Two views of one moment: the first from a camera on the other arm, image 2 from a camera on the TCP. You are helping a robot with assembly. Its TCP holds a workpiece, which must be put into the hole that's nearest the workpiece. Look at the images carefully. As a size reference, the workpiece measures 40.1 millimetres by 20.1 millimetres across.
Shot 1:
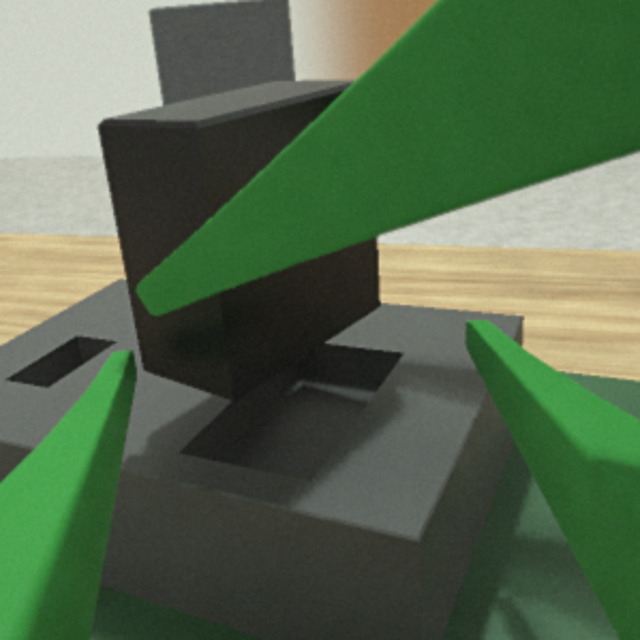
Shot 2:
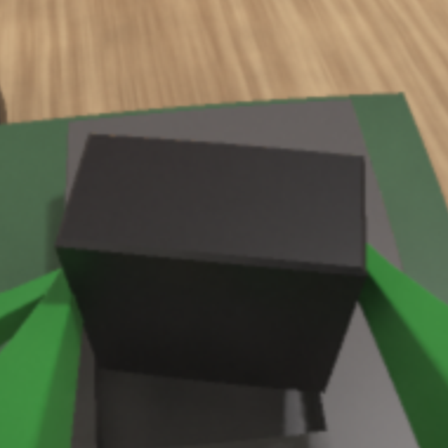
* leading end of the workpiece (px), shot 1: (269, 340)
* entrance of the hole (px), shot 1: (302, 398)
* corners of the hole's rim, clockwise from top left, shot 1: (178, 453), (295, 339), (404, 353), (311, 481)
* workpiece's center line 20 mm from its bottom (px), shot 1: (257, 229)
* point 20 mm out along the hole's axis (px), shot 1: (291, 289)
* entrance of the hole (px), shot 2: (206, 387)
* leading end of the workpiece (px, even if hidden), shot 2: (217, 333)
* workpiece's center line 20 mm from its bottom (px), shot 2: (217, 276)
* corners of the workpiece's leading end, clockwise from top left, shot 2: (123, 279), (324, 299), (320, 390), (104, 367)
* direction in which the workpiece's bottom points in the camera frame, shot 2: [0.03, 0.57, 0.82]
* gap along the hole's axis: 8.9 mm
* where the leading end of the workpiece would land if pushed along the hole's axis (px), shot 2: (217, 354)
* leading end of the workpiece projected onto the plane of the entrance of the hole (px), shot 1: (274, 385)
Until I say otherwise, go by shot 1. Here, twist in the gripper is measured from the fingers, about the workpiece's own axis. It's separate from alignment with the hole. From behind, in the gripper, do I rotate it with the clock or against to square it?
against
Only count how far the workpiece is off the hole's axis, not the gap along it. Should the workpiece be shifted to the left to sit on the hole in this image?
No
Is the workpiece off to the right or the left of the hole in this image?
The left
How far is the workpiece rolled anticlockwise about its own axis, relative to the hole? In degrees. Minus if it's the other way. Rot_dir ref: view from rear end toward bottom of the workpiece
-12.6
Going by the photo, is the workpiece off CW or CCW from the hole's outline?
It's off 12.6° CW.
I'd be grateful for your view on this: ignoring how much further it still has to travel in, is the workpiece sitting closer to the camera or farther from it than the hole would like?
farther
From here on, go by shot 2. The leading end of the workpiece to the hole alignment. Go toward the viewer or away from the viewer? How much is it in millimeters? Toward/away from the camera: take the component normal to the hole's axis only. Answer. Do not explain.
6.9 mm toward
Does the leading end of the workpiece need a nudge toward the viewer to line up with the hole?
yes
